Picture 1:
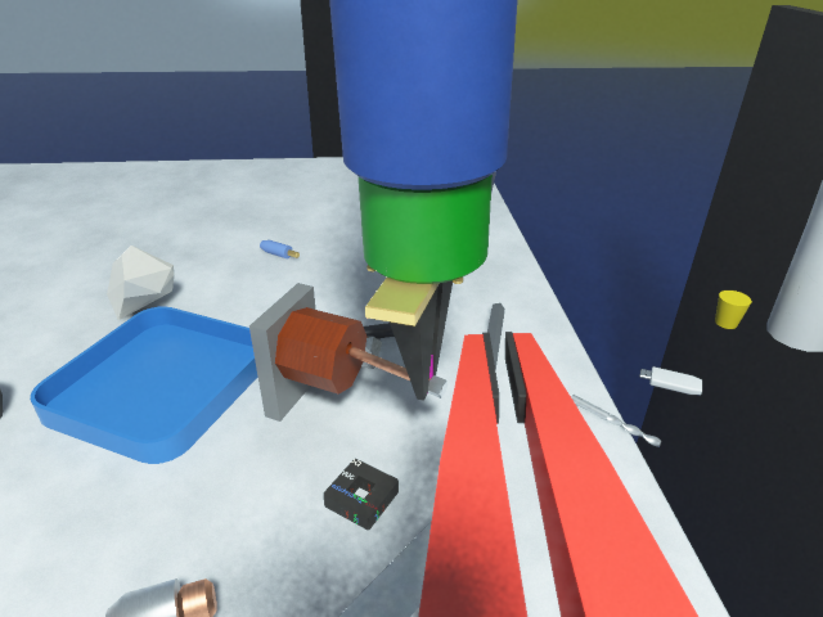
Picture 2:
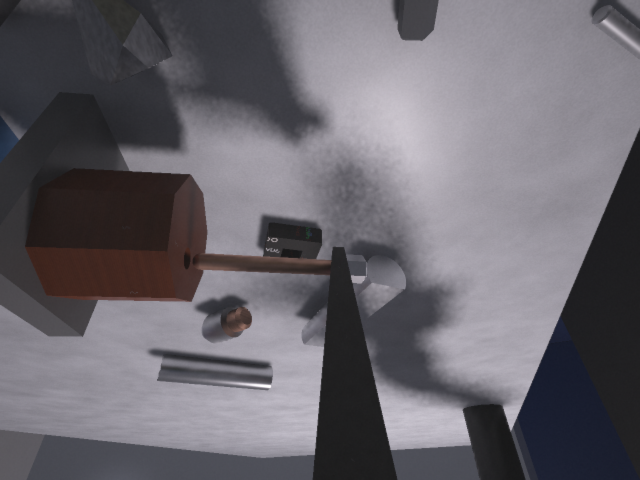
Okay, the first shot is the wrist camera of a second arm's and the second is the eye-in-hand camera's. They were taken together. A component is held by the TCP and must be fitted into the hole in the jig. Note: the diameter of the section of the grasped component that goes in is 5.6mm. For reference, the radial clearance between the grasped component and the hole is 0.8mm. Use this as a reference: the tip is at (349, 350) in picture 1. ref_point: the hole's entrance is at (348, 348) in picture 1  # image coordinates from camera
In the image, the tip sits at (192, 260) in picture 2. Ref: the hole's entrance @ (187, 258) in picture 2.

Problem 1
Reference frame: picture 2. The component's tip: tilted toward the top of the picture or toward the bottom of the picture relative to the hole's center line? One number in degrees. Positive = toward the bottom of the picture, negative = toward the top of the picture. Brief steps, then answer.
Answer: Tip at (192, 260)
50 mm back along its center line: (336, 268)
If it were straight, that would be at (340, 265)
The difference has a component of 2.9 px toward the bottom of the picture
At about 2.81 px/mm, that's 2.9 / 2.81 = 1.0 mm
Its rear end leans asin(1.0 / 50) = 1° that way, so its tip points toward the top of the picture
Final answer: -1
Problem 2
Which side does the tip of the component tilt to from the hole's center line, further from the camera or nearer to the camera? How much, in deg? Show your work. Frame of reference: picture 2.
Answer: If it were straight, the component would be seen about 74° from end-on
It's seen about 81° from end-on
Its rear end leans 81 - 74 = 7° further from the camera, so its tip points nearer to the camera
Final answer: Nearer, 7°
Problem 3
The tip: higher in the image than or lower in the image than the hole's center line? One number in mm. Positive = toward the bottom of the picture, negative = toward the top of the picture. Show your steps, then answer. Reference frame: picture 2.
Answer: Tip at (192, 260), hole at (187, 258)
Gap along the axis ≈ 1.3 mm
Pushed straight in, it lands at (188, 260)
Its miss has a component of 2.1 px toward the bottom of the picture
Scale that way ≈ 3.02 px/mm
Offset = 2.1 / 3.02 = 0.7 mm
Final answer: 0.7
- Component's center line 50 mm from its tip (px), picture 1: (427, 382)
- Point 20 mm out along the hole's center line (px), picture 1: (380, 356)
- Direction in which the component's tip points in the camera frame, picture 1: [-0.87, -0.32, 0.38]
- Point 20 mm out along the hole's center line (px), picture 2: (248, 260)
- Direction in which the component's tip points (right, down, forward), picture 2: [-0.98, -0.07, -0.21]
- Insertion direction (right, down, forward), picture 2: [-1.00, -0.04, -0.09]
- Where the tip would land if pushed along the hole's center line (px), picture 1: (347, 349)
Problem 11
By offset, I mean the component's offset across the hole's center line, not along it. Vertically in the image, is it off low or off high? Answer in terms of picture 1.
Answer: Low
